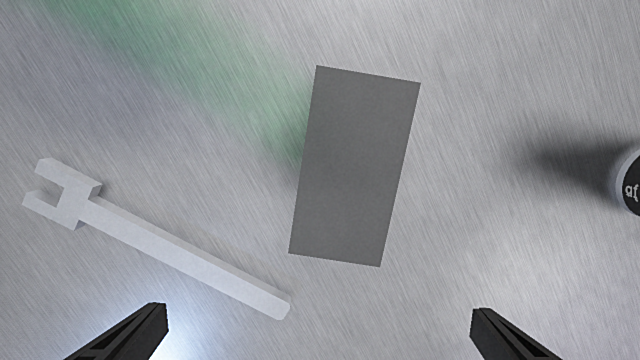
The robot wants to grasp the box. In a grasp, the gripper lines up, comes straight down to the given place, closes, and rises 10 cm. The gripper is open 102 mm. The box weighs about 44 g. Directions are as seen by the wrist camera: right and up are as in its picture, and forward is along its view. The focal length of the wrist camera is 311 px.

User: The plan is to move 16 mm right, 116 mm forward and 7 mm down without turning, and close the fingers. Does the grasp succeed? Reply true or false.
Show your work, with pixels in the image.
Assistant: Open fingertips: (269, 255) and (413, 257)
Their height above the table: 7 mm
Way in: clear.
The fingers overlap it by 17 mm from their tips.
They meet a corner or a slope.
That's too steep for friction to hold.
Answer: false
